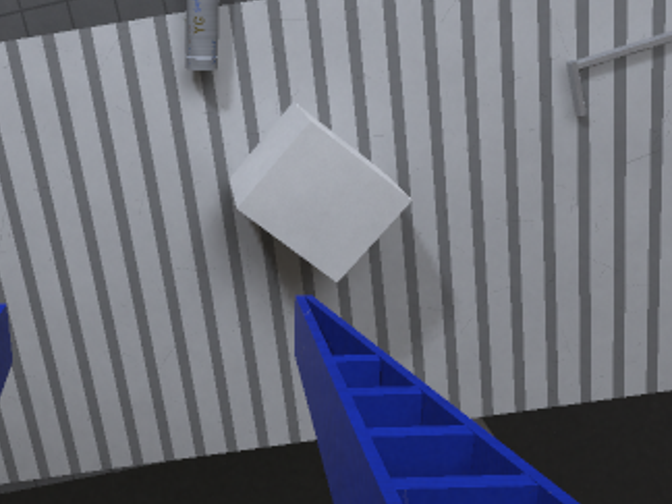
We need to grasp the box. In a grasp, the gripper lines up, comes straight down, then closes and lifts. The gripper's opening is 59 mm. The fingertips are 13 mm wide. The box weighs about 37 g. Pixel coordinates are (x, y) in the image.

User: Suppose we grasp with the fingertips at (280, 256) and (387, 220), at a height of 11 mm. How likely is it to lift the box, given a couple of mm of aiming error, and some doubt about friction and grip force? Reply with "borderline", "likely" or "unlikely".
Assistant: unlikely
